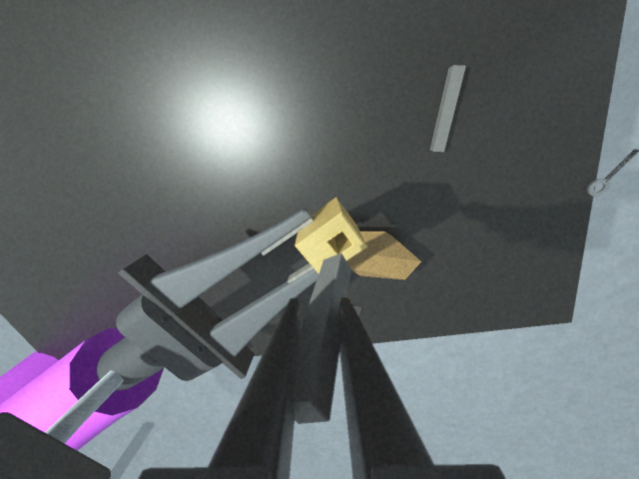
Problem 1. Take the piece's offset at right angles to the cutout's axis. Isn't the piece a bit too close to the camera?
No
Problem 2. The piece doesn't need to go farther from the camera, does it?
No, it doesn't.
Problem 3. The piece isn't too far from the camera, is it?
Yes, it is.
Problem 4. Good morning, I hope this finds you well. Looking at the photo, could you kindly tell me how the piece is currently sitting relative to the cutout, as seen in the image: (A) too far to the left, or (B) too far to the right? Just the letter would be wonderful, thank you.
A
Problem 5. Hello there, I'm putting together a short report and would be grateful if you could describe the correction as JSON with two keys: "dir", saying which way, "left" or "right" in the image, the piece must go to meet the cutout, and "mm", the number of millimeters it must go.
{"dir": "right", "mm": 3.2}
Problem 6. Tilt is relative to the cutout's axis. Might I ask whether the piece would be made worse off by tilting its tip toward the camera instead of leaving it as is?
Yes
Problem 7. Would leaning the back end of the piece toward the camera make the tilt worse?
No
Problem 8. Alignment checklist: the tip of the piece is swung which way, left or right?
right
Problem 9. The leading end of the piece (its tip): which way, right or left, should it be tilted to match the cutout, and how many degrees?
Left, 13°
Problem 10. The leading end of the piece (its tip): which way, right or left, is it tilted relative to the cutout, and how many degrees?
Right, 13°
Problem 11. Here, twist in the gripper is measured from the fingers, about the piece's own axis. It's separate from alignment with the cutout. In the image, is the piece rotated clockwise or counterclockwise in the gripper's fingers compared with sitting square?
counterclockwise
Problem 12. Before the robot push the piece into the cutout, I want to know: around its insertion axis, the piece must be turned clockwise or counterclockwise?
Counterclockwise
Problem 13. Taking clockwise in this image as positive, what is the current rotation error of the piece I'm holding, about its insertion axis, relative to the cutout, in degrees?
+7°
